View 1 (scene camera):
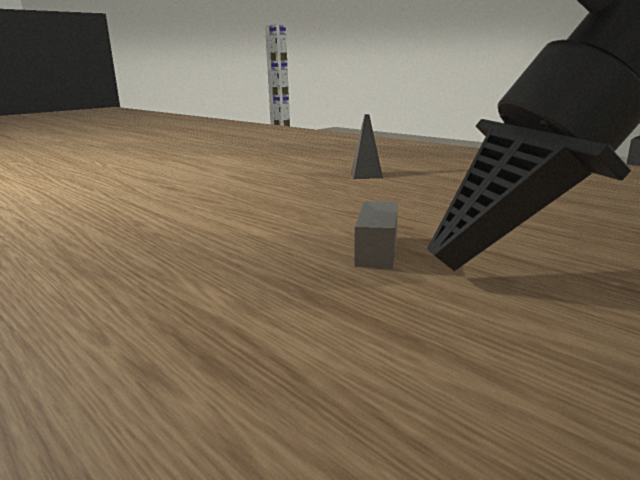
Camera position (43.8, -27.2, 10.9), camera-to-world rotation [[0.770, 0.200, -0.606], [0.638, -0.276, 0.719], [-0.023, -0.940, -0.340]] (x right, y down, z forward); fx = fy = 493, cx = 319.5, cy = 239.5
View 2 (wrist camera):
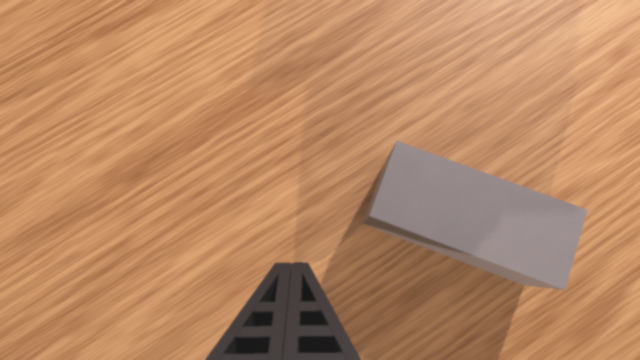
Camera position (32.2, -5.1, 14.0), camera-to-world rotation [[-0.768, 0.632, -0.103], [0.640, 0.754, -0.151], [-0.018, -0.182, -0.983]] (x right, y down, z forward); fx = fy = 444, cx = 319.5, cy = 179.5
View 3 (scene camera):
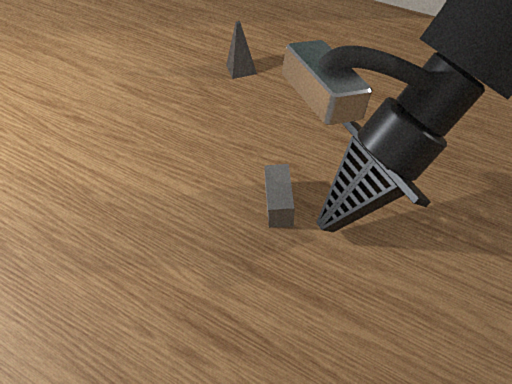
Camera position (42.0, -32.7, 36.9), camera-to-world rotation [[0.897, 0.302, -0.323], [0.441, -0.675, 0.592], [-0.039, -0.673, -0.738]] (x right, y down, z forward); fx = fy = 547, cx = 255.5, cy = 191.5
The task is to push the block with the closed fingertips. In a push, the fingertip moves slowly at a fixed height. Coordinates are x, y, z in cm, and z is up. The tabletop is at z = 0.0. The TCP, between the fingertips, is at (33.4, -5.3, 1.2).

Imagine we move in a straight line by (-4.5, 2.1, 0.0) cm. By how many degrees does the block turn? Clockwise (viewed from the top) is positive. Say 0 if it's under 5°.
0
